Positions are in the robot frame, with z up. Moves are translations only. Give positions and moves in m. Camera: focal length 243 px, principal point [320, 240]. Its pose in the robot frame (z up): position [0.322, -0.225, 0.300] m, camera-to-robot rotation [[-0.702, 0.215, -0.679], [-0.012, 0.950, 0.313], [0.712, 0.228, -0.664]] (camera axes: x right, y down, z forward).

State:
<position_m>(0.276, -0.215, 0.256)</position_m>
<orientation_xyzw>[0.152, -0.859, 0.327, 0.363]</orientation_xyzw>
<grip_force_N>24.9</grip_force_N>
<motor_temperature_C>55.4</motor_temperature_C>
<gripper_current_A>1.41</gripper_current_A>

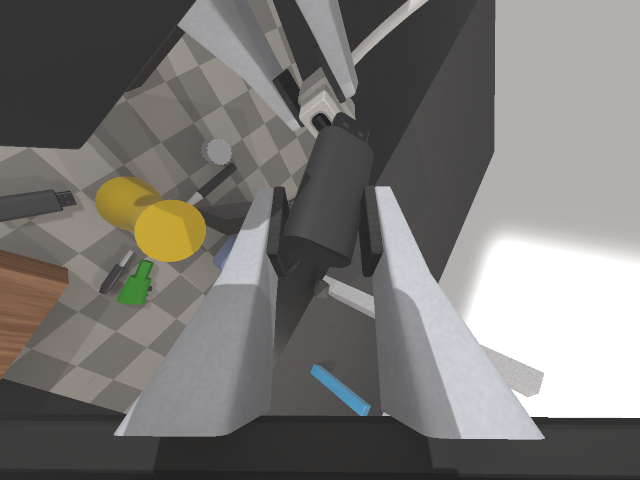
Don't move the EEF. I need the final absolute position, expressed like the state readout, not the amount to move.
(0.276, -0.215, 0.256)
